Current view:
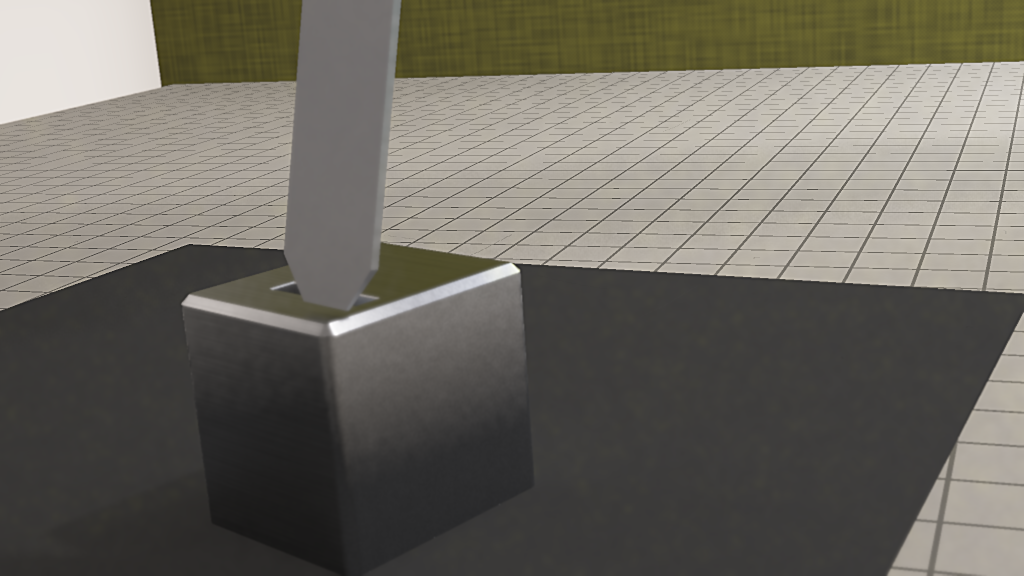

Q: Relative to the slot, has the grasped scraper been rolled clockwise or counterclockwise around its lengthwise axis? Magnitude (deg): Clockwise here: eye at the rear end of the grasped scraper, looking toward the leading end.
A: 7° counterclockwise

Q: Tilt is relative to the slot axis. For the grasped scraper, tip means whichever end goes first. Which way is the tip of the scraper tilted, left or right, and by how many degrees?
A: Left, 10 degrees

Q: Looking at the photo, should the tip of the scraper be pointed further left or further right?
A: It should be pointed further right.

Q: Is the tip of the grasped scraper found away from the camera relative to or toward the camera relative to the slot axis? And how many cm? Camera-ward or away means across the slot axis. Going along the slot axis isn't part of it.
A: 1.4 cm toward

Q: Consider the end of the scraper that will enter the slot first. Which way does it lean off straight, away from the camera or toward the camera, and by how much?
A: Toward the camera, 5°

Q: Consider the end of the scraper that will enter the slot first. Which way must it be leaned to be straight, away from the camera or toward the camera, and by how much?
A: Away from the camera, 5°

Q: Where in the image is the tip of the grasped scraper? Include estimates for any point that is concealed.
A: (326, 305)

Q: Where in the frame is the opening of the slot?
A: (323, 293)

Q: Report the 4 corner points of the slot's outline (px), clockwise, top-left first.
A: (271, 288), (293, 281), (378, 298), (355, 305)

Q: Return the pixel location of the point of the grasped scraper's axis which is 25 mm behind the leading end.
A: (337, 164)

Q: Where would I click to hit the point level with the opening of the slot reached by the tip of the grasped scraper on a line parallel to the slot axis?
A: (327, 312)

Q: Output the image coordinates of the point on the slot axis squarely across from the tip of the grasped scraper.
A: (322, 287)
